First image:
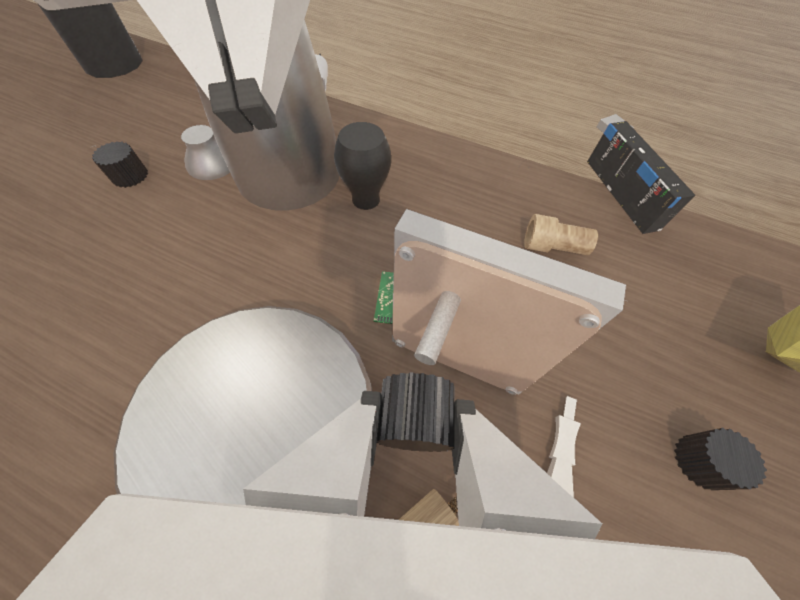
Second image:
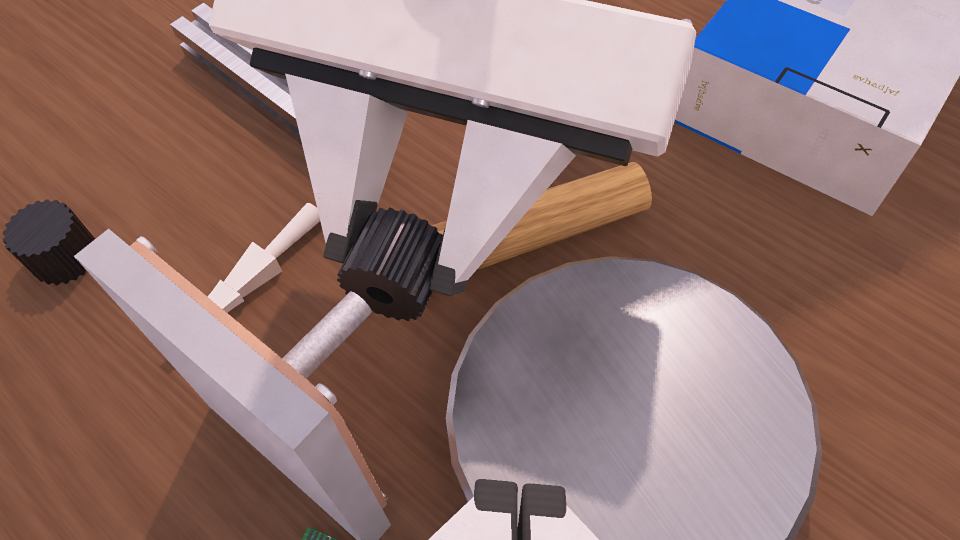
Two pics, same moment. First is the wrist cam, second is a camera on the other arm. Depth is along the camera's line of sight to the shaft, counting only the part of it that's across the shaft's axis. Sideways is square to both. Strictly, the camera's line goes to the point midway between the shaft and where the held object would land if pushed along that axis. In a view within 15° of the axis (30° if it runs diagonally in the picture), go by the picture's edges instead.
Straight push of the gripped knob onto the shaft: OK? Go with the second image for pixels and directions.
No. Tilt the gripped knob's tail end 17 degrees right and 9 degrees to the near side, pivoting on its leading end. Move the gripped knob 2.5 mm left and 7.3 mm to the near side. Then guide it straight on.
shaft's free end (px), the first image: [424, 359]
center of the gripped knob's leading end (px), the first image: [418, 384]
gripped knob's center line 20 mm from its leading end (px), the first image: [415, 439]
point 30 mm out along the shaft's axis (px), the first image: [391, 436]
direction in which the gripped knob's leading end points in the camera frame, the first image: [0.08, -0.86, 0.50]
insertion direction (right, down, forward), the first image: [0.40, -0.79, 0.47]
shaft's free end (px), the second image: [360, 302]
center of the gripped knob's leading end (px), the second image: [379, 295]
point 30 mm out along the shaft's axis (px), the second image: [430, 233]
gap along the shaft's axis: 7.5 mm
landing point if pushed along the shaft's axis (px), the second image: [362, 313]
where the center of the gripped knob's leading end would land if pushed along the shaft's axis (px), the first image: [425, 367]
